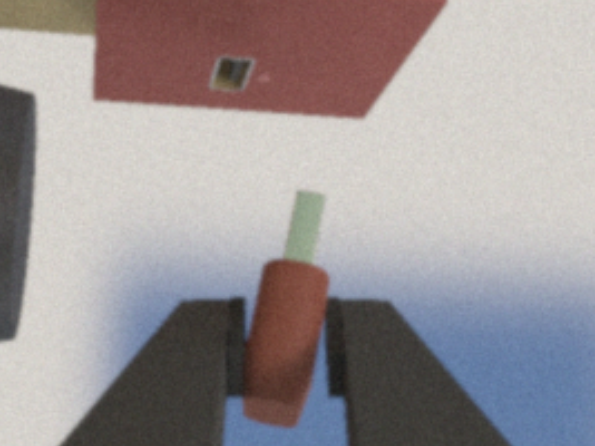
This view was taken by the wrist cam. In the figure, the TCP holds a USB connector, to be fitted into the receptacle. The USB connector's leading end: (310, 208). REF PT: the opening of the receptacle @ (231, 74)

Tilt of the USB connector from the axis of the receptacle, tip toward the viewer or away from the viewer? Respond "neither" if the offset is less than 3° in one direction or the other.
Away
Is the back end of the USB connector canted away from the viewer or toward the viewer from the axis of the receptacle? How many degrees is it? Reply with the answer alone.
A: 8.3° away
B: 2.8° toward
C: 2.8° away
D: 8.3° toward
D
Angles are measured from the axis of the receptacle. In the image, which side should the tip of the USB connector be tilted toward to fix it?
Left
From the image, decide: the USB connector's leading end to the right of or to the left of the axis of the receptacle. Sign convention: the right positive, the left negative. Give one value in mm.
12.7
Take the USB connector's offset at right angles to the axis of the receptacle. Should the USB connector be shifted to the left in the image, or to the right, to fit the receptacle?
It should be shifted to the left.
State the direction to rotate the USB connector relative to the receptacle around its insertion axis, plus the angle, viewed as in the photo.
clockwise, 10.8°
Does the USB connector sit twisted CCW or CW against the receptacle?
It sits twisted 10.8° CCW.
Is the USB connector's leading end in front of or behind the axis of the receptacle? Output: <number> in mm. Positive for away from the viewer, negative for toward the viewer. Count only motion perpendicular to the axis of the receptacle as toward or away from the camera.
-4.7
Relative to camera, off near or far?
Near
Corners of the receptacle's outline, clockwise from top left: (220, 57), (252, 59), (241, 90), (210, 87)
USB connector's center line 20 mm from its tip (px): (285, 333)
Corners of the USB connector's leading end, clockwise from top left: (297, 188), (327, 193), (323, 226), (295, 221)
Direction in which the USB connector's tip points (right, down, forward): [0.19, -0.84, 0.50]
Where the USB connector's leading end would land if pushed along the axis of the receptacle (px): (309, 63)
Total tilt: 13.7°
